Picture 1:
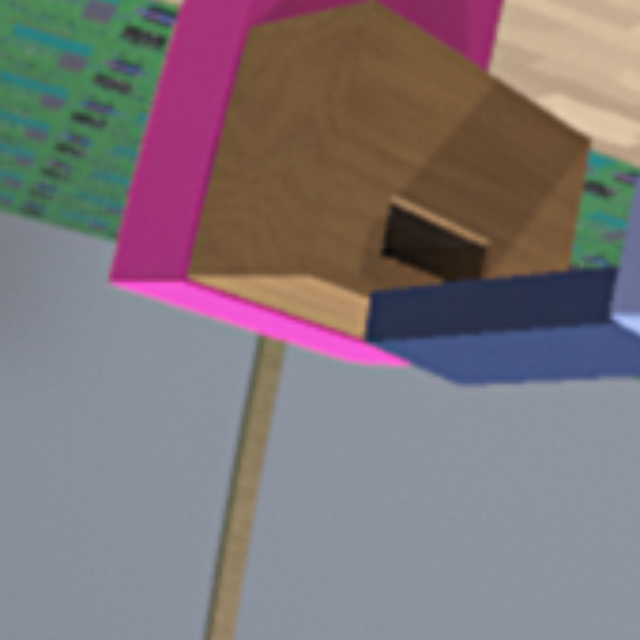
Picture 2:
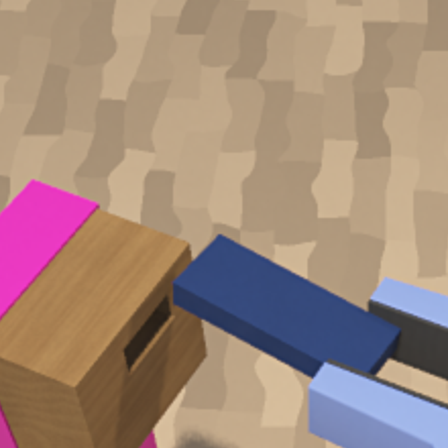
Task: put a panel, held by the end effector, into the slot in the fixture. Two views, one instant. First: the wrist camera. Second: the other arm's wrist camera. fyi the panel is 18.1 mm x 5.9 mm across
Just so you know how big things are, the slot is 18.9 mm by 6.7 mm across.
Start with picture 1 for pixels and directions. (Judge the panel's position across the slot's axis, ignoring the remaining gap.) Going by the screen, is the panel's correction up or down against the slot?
The correction is up on the screen.

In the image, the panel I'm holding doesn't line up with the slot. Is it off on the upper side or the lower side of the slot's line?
lower

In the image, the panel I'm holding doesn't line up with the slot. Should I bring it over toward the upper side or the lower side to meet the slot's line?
upper

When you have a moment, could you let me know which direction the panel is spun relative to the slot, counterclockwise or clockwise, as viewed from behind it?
Clockwise

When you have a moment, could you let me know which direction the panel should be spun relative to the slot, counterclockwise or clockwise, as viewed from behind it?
Counterclockwise

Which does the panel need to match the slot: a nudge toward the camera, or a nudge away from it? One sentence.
It needs a nudge away from the camera.

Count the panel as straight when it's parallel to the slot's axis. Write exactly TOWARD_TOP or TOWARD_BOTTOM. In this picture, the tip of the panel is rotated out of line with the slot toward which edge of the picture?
TOWARD_BOTTOM

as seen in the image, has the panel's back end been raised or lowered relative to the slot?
it's been raised.

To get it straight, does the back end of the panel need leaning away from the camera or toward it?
Toward the camera
